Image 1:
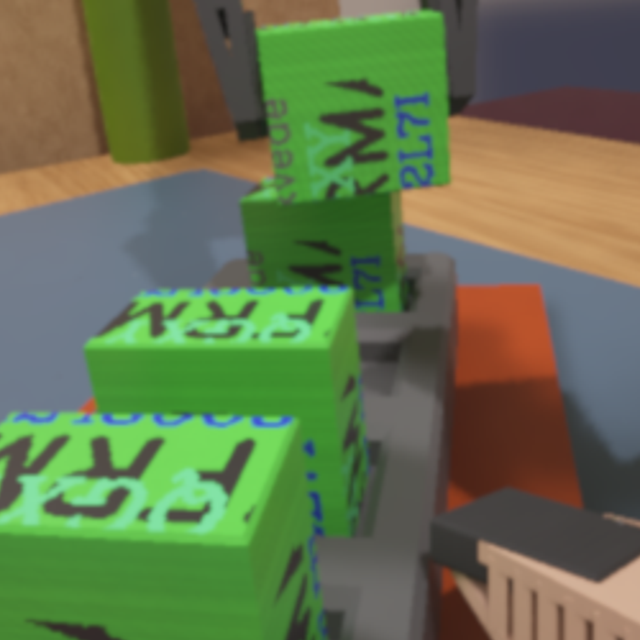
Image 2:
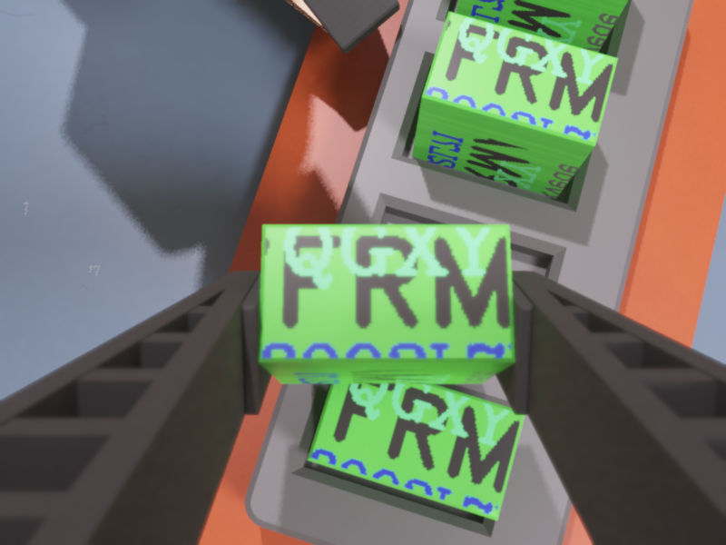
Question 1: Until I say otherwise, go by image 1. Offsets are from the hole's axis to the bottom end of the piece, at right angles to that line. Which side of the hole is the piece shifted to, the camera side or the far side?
The far side, 17.3 mm.

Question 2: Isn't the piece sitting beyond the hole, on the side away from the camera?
Yes

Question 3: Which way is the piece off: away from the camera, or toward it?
away

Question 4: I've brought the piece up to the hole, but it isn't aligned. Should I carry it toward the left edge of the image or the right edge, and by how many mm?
The left edge, 15.9 mm

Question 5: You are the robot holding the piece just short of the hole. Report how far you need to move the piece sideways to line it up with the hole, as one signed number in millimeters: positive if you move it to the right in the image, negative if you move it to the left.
-15.9 mm

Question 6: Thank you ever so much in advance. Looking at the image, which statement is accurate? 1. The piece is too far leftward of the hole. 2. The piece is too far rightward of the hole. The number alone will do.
2
